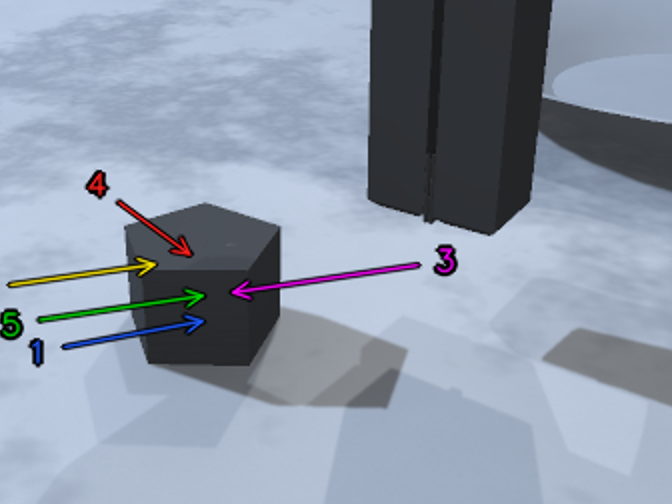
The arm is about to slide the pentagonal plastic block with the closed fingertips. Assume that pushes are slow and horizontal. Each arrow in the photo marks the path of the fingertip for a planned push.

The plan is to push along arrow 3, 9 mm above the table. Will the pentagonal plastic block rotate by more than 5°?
No
